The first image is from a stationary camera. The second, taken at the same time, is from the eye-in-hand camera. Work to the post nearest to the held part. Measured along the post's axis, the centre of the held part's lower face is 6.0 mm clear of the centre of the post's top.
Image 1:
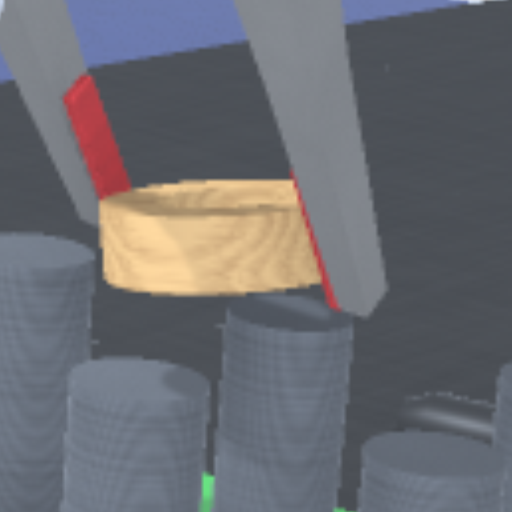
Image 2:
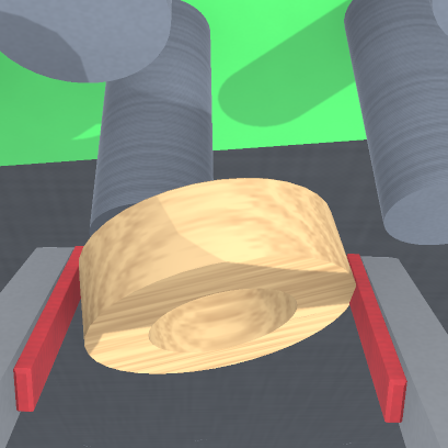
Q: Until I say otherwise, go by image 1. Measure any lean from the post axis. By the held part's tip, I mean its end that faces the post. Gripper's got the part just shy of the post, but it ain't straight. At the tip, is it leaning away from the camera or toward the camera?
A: Toward
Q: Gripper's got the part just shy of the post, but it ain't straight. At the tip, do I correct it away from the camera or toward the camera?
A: Away
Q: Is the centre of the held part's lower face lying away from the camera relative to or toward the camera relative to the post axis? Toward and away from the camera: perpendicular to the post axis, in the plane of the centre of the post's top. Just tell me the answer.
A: away
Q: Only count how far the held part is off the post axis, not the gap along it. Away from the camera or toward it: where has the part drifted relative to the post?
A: Away from it
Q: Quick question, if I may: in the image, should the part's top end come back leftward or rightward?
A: It should come back 8° rightward.
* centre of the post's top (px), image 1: [290, 312]
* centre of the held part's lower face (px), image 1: [229, 272]
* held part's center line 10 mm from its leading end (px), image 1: [225, 217]
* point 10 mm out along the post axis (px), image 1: [295, 259]
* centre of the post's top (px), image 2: [152, 235]
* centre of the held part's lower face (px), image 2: [208, 249]
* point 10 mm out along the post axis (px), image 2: [150, 284]
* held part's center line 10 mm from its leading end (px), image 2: [219, 302]
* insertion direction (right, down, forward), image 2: [-0.03, -0.79, 0.61]
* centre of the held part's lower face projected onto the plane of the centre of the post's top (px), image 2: [208, 219]
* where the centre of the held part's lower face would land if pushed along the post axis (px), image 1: [226, 304]
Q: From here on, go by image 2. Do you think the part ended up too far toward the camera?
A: Yes
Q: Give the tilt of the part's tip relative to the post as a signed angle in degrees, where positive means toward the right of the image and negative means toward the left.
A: -10°
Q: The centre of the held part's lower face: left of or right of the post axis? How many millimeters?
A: right, 10.3 mm
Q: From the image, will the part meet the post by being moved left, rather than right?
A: Yes
